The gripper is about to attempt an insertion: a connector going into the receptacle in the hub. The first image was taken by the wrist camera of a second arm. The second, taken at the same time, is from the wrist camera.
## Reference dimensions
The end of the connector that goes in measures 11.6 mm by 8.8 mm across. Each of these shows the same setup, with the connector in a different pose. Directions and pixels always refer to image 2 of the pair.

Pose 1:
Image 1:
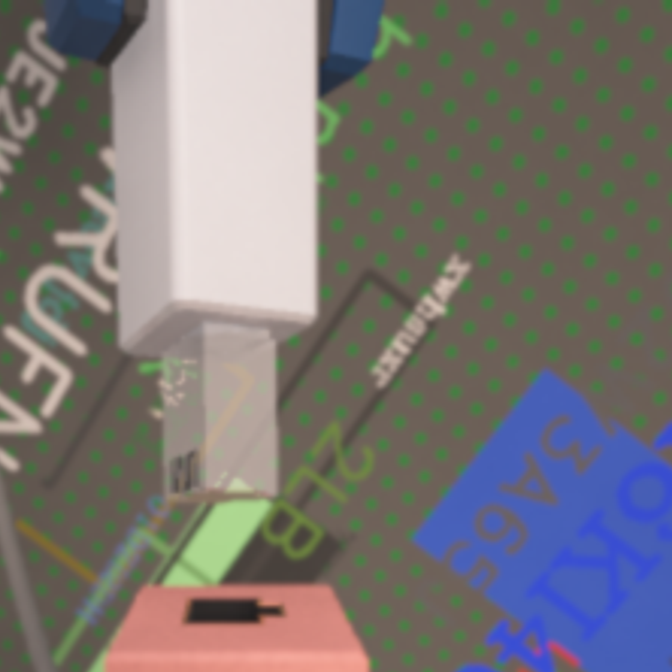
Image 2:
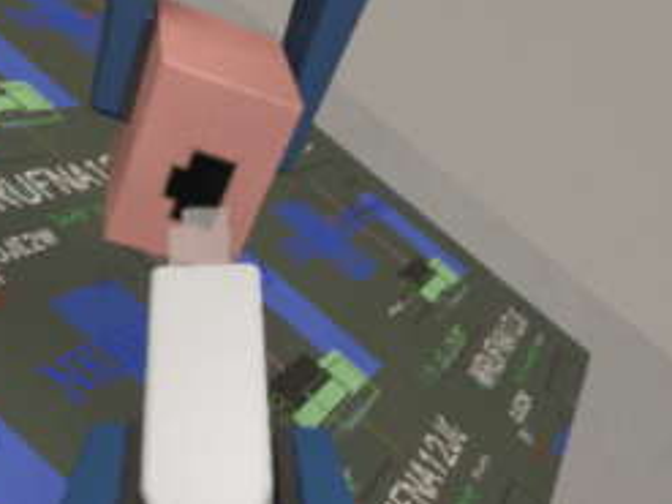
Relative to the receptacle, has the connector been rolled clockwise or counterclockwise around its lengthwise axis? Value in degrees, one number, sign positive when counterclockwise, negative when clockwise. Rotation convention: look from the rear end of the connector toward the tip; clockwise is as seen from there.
24
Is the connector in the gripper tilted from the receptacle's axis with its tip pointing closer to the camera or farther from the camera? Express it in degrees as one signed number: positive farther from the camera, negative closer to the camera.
-11
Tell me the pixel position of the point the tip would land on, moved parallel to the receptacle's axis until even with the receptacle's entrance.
(203, 202)

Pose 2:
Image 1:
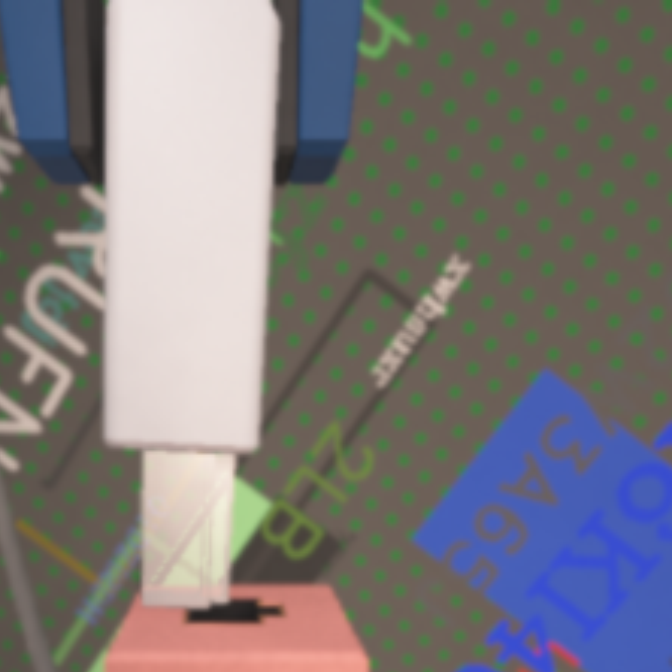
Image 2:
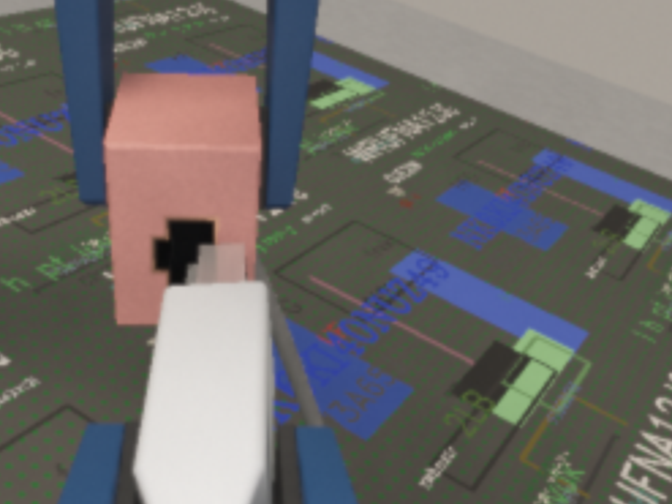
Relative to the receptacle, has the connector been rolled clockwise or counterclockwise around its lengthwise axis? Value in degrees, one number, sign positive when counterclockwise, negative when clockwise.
7
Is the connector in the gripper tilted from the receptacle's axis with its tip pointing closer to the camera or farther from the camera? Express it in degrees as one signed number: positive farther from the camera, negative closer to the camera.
-3
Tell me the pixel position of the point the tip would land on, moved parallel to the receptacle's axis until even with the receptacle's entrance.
(226, 274)

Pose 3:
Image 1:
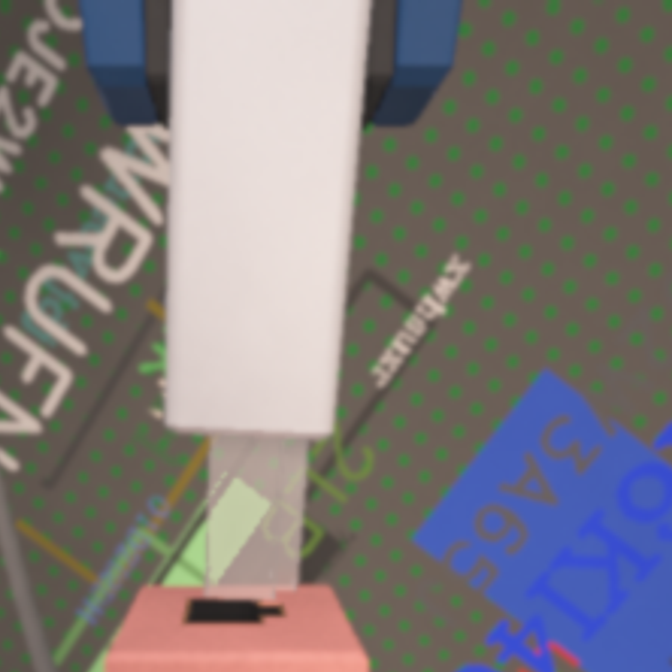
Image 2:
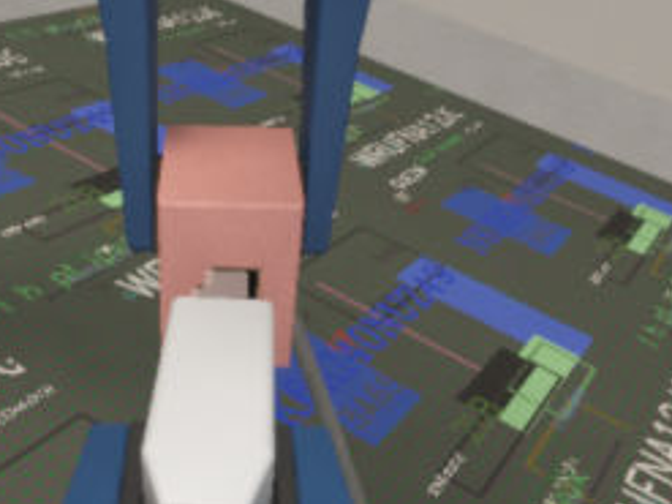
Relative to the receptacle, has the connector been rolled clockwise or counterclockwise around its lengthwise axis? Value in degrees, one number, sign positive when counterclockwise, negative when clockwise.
0
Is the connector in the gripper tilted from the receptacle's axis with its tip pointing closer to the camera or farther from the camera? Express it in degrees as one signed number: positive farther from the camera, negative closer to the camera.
5
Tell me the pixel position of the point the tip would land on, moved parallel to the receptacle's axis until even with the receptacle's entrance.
(225, 293)

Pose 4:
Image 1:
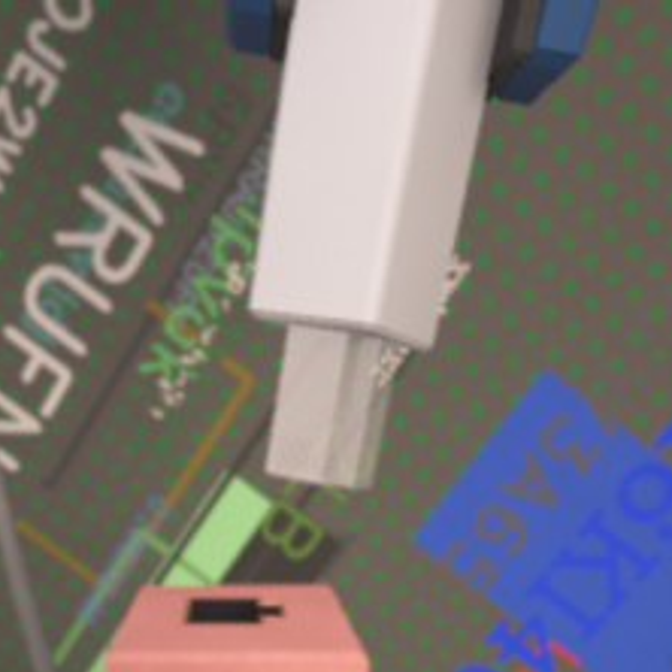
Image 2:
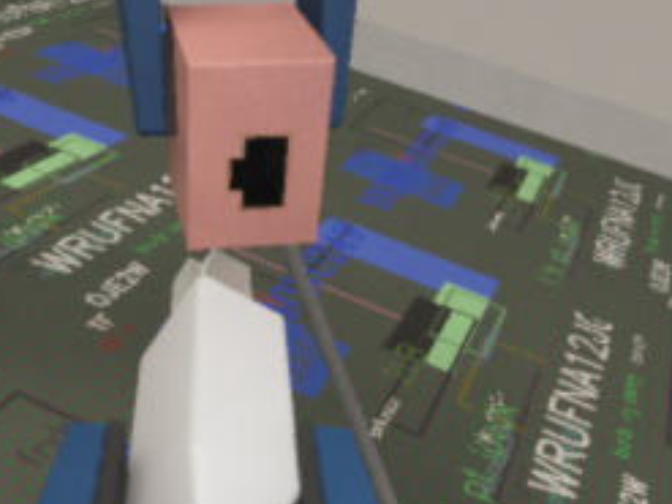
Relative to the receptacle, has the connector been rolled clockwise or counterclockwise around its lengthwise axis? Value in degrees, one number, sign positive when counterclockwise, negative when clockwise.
-30
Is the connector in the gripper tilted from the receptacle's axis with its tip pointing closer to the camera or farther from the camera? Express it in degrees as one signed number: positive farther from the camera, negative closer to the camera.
3
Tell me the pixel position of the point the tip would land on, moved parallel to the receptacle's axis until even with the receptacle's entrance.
(201, 247)

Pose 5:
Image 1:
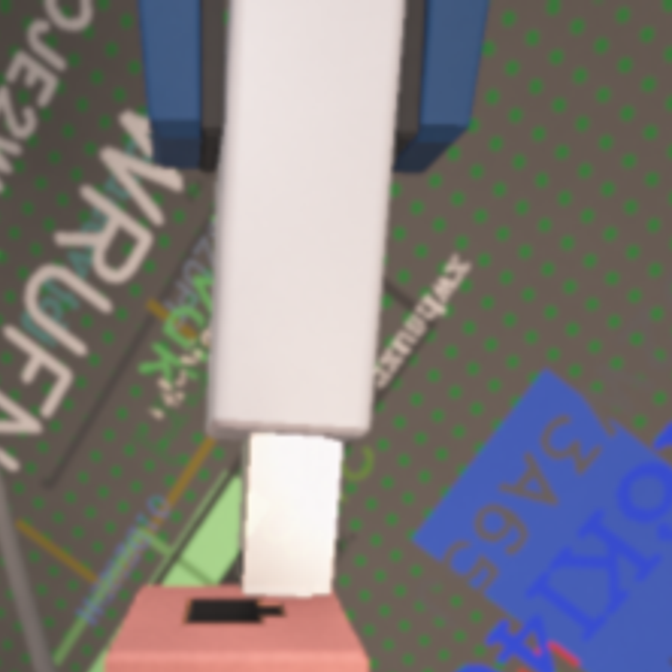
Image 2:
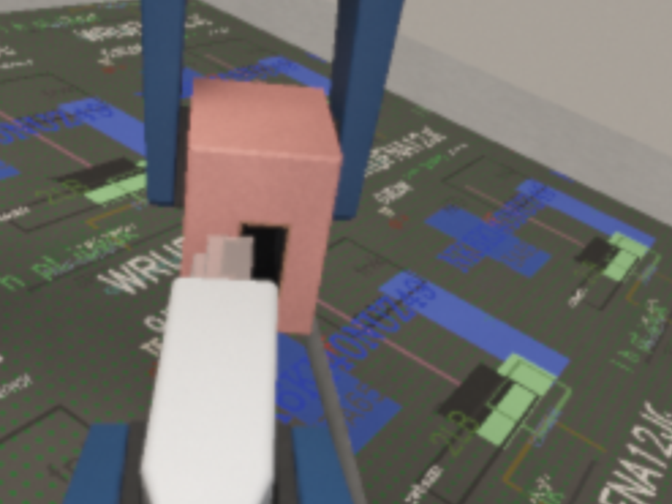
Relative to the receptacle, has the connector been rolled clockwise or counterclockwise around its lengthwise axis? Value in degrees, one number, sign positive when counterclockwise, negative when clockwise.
4
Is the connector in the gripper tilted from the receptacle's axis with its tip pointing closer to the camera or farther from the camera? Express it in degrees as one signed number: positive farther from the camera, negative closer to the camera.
-5
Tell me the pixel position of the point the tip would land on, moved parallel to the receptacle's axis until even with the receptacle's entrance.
(229, 261)
